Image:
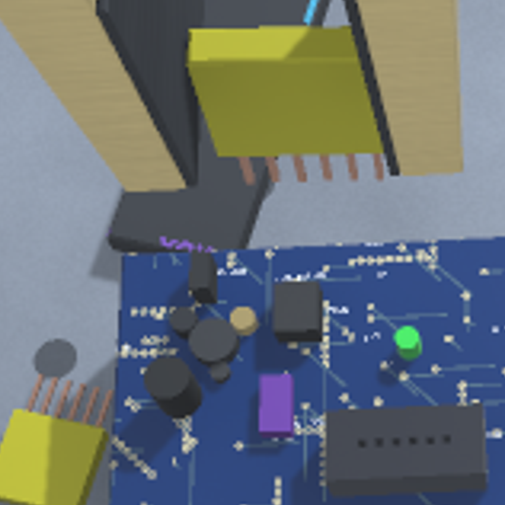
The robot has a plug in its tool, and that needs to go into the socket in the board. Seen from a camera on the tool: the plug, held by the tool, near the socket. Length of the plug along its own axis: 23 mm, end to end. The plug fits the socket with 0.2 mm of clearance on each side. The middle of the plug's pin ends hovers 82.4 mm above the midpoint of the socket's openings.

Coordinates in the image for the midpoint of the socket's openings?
[404, 441]

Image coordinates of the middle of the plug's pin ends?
[315, 178]

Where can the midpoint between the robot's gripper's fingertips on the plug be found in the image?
[295, 86]

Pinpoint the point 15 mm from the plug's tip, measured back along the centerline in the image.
[296, 95]

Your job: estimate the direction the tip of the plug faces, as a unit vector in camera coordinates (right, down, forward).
[-0.03, 0.34, 0.94]

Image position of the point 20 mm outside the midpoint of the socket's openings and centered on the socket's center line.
[389, 393]

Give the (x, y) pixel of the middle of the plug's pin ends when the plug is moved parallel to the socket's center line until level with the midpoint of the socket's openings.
[403, 450]

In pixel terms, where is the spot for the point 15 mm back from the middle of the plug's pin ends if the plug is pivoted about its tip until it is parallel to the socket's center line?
[288, 95]

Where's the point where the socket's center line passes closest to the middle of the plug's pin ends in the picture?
[317, 165]

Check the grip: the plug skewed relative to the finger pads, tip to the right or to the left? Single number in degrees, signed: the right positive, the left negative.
-4

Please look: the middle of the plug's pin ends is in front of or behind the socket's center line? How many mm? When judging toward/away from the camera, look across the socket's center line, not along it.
1 mm in front

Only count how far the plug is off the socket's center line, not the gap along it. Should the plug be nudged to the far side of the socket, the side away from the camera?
Yes
